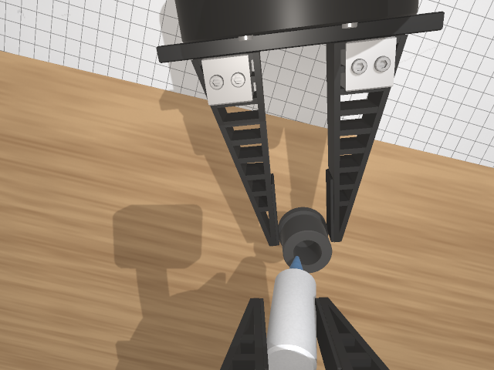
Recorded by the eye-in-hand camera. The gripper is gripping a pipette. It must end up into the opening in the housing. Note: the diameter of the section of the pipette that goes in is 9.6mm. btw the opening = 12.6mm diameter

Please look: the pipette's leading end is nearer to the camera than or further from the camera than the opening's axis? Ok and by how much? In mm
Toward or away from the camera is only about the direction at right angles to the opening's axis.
1.4 mm further
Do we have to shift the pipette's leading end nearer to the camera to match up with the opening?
yes
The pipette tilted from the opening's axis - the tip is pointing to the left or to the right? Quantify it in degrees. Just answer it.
9 degrees right
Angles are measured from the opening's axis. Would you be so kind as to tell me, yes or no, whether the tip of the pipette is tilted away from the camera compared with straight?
No
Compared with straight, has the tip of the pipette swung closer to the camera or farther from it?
closer
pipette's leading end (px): (297, 257)
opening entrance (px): (307, 252)
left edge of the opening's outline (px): (293, 255)
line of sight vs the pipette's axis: 38 degrees
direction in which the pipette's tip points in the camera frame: [0.17, -0.44, 0.88]
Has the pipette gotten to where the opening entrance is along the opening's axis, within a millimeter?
yes
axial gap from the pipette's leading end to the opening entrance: 0.3 mm
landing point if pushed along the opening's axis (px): (296, 257)
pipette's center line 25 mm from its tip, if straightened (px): (302, 293)
